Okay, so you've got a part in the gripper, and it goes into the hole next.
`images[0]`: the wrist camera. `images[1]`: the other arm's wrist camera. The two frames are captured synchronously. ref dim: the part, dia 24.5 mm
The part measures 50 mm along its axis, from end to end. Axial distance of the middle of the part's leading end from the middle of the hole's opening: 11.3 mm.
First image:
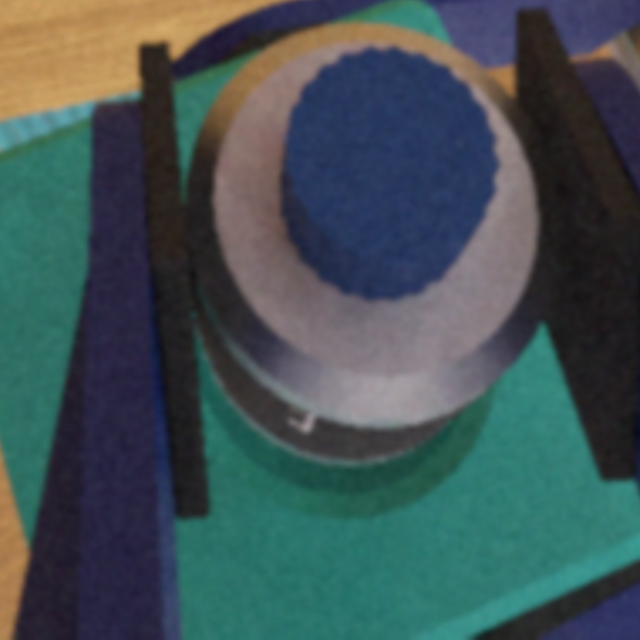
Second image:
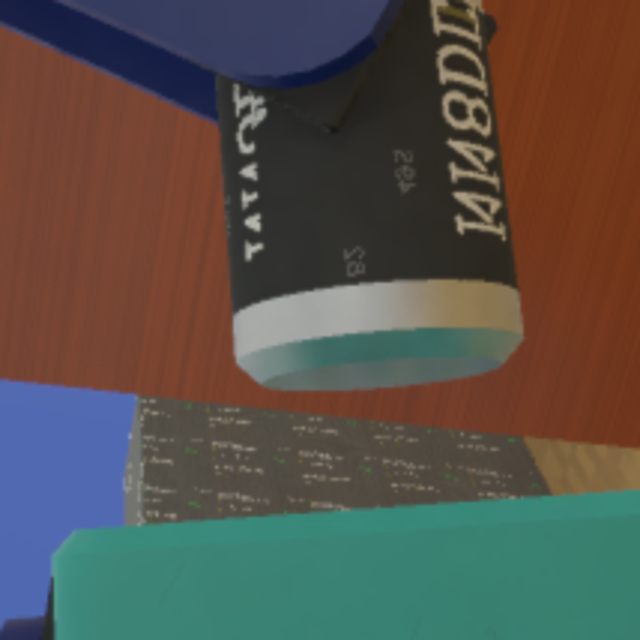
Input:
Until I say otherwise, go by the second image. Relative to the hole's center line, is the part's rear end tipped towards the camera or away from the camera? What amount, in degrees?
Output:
0°
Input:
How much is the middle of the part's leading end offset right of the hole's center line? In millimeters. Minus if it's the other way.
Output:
0.4
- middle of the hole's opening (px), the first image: (332, 327)
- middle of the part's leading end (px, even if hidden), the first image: (337, 302)
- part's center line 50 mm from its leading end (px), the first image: (391, 151)
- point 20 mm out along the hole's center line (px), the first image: (347, 288)
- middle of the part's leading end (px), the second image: (380, 375)
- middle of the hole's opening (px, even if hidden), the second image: (390, 511)
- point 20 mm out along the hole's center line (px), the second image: (366, 275)
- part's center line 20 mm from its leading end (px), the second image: (358, 150)
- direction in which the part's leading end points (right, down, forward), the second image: [0.07, 0.96, -0.25]
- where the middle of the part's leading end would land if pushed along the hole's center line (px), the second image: (394, 511)
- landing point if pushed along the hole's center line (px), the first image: (330, 324)
